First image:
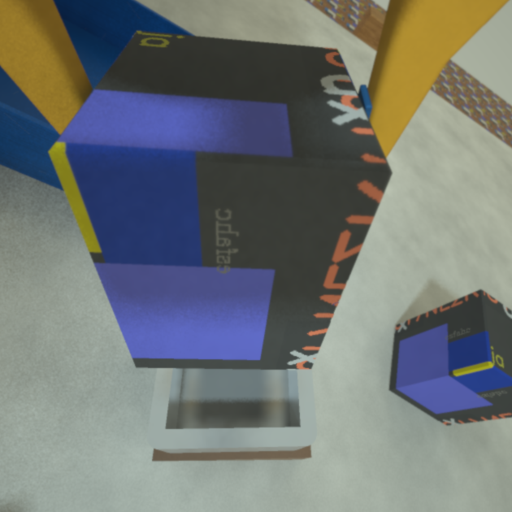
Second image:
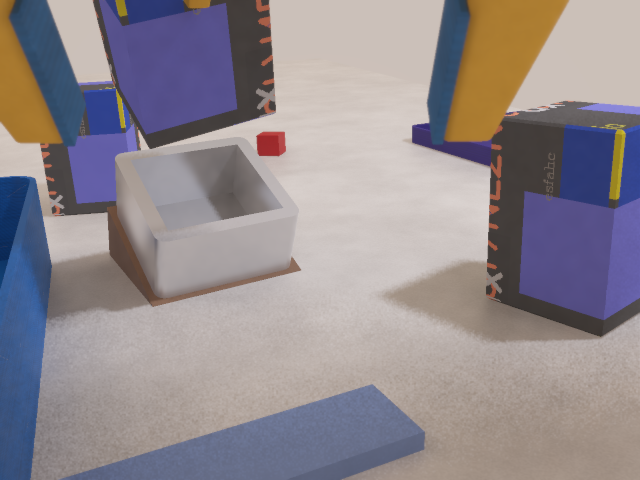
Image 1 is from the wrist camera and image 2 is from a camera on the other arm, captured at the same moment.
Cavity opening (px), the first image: x=236, y=358
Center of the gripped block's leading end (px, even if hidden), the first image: x=229, y=296
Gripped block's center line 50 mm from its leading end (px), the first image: x=232, y=175
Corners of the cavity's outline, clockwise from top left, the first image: x=181, y=300, x=292, y=301, x=300, y=427, x=165, y=429
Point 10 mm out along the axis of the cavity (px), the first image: x=236, y=351
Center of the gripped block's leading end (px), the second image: x=192, y=99
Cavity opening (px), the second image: x=205, y=183
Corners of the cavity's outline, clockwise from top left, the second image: x=130, y=160, x=237, y=144, x=283, y=207, x=168, y=230
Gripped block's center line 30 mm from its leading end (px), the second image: x=181, y=26
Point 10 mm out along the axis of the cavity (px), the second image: x=206, y=164
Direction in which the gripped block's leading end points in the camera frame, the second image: [0.01, 0.72, 0.69]
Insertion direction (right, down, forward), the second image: [-0.15, 0.76, 0.63]
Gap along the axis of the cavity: 43.0 mm
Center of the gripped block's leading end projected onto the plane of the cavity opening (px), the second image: x=188, y=190
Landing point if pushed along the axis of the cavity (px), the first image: x=230, y=337
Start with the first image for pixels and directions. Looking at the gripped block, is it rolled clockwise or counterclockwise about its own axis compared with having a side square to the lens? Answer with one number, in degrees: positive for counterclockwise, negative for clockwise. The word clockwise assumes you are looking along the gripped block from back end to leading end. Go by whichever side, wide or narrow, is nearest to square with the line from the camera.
-2
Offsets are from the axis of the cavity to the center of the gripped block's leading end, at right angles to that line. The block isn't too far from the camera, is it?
Yes, it is.
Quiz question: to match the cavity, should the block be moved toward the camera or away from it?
Toward it
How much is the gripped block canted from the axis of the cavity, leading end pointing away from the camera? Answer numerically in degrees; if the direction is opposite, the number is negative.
-10
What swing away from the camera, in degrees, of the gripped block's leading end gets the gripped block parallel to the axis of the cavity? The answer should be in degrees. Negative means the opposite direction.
10
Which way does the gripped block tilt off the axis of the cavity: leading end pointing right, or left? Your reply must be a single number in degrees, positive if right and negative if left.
-1
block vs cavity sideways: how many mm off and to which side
2.1 mm, left
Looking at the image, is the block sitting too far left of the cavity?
Yes
